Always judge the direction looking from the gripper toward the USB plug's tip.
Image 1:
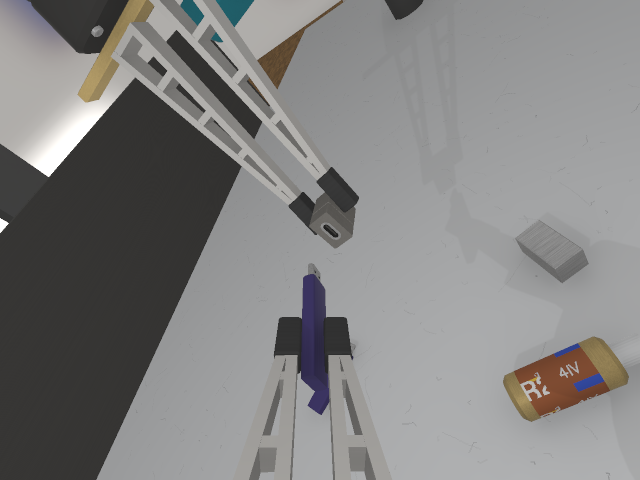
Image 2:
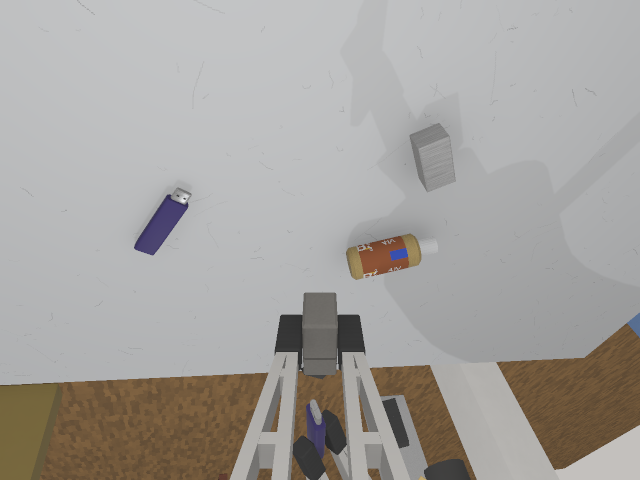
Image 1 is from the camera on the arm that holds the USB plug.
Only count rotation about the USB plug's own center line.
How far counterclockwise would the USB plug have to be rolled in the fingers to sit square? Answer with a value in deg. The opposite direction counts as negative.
-25
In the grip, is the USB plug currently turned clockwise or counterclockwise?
Counterclockwise
